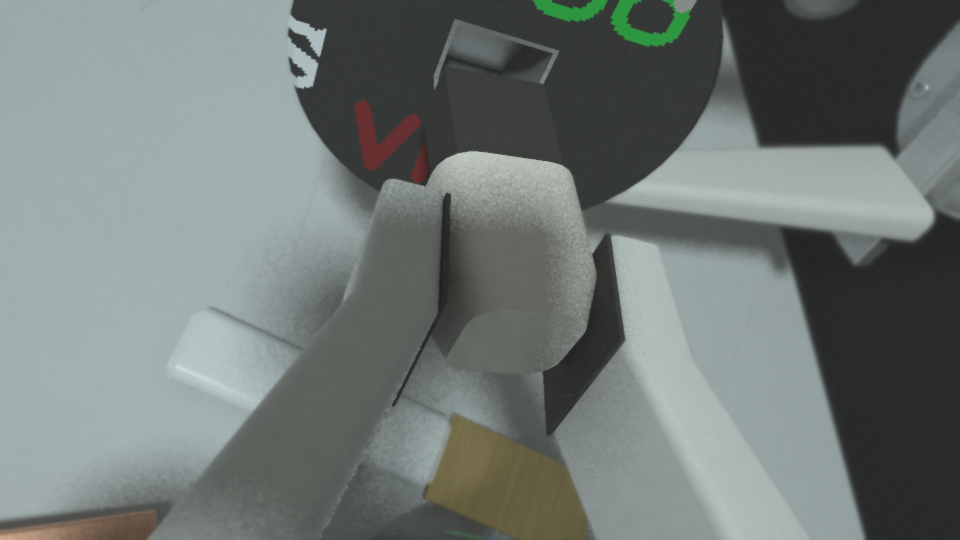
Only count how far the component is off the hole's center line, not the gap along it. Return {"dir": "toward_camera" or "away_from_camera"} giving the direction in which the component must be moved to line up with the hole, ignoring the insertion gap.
{"dir": "away_from_camera"}
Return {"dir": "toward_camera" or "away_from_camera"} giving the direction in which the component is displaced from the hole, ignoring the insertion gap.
{"dir": "toward_camera"}
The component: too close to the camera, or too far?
Too close
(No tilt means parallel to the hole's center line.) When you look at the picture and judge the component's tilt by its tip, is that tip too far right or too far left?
The tip is too far left.
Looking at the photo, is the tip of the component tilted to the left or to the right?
To the left.
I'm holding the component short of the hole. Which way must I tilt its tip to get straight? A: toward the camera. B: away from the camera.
B
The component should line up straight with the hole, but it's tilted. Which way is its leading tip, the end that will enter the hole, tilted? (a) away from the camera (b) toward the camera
b
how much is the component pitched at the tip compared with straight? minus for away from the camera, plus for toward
+8°
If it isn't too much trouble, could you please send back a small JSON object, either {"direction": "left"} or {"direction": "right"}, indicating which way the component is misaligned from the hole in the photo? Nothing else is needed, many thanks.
{"direction": "left"}
